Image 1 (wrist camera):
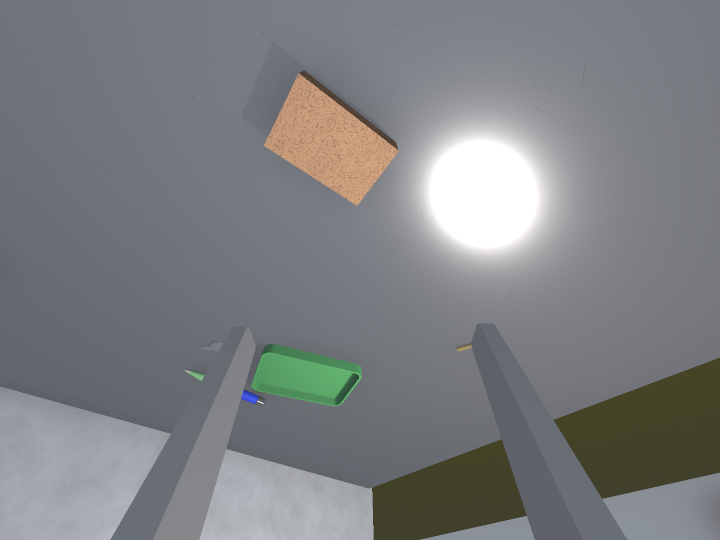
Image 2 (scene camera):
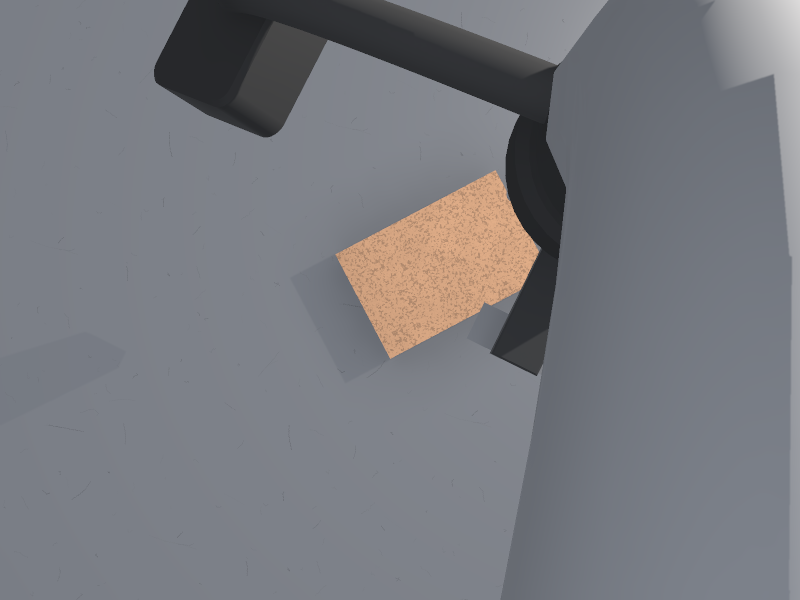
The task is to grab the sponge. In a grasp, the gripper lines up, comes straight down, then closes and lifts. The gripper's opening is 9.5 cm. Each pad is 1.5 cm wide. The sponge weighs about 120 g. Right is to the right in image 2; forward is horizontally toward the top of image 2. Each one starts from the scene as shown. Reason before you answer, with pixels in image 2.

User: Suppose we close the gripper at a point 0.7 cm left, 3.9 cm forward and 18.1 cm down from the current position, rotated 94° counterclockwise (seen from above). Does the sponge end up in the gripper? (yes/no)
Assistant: Open fingertips: (412, 140) and (578, 207)
Their height above the table: 2.1 cm
Way in: clear.
The fingers overlap it by 0.6 cm from their tips.
They meet a corner or a slope.
That's too steep for friction to hold.
Answer: no

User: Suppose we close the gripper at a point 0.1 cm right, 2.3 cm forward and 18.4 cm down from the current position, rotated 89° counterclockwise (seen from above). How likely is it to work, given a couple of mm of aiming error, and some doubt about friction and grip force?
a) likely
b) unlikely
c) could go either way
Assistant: Open fingertips: (431, 164) and (590, 245)
Their height above the table: 1.8 cm
Way in: clear.
The fingers overlap it by 0.9 cm from their tips.
They meet a corner or a slope.
That's too steep for friction to hold.
Answer: b
